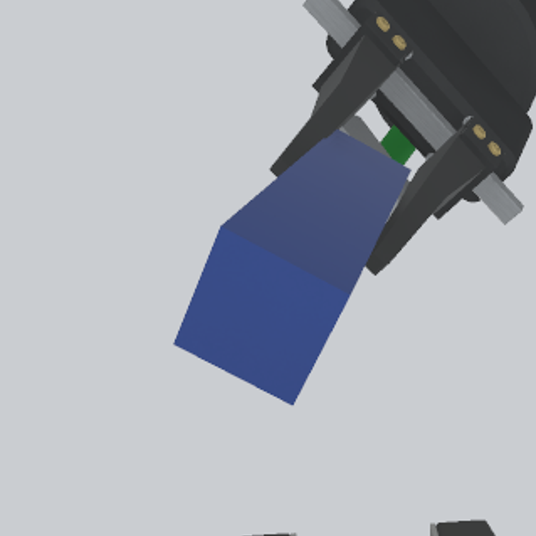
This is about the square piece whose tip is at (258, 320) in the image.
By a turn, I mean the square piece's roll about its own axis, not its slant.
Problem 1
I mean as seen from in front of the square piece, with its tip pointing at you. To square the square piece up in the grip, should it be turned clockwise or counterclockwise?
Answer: Clockwise
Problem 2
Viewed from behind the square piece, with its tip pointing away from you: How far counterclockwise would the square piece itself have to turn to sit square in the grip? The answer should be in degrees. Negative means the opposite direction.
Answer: 18
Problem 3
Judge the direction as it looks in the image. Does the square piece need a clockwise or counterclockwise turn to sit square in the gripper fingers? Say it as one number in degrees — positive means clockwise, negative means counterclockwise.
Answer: 18
